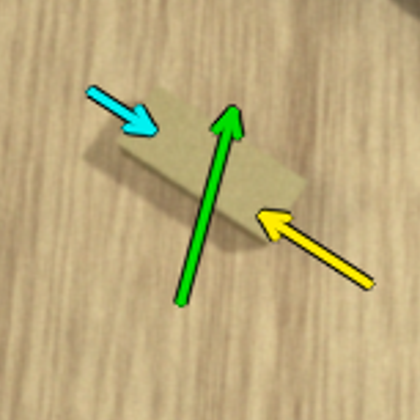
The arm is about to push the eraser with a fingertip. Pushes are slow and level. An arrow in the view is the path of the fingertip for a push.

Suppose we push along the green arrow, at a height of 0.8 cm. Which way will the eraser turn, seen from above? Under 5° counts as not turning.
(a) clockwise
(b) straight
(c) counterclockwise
c
